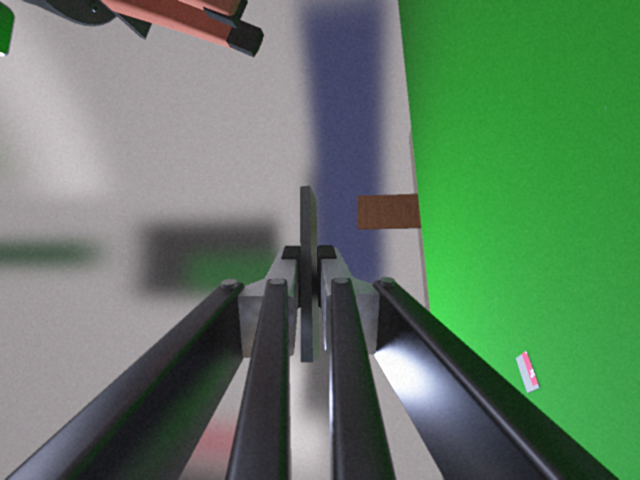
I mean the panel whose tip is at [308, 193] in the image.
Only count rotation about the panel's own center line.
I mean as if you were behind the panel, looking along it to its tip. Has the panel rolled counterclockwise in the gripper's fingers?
yes
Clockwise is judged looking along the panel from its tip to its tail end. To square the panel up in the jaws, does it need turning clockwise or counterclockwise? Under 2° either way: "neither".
counterclockwise
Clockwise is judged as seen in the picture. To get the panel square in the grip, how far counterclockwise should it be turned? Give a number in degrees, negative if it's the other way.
-12
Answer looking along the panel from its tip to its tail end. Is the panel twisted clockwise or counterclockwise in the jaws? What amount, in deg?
clockwise, 12°
